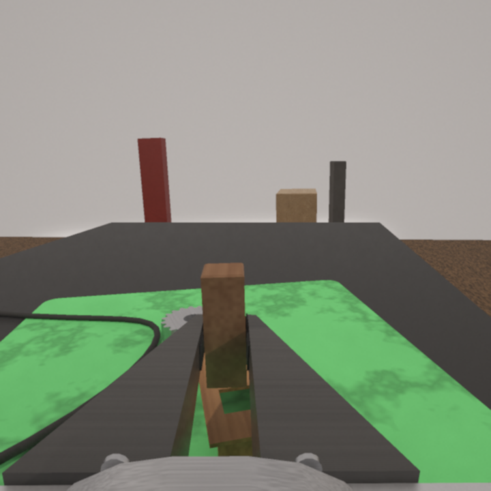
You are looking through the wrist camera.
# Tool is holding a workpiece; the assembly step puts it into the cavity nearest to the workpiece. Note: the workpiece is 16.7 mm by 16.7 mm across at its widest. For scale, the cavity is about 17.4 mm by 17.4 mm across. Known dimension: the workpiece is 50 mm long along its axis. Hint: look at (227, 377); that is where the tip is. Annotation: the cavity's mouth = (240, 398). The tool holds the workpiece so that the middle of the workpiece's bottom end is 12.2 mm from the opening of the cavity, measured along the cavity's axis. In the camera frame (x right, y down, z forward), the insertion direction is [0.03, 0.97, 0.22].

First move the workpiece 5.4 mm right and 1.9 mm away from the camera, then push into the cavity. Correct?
No. Roll the workpiece 11° counterclockwise, as seen from its back end. Then make that move, and push it straight in.
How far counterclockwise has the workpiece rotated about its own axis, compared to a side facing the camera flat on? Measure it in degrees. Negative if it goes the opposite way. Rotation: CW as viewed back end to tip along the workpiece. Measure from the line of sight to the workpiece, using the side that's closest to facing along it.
-3
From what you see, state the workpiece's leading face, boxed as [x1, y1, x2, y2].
[208, 366, 245, 388]
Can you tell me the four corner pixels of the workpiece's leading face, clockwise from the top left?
(211, 367), (244, 366), (245, 387), (208, 388)
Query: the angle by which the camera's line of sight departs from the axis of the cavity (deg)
55°
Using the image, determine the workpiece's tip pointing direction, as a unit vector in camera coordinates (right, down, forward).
[0.02, 0.97, 0.25]
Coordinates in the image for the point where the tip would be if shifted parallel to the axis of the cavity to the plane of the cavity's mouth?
(228, 401)
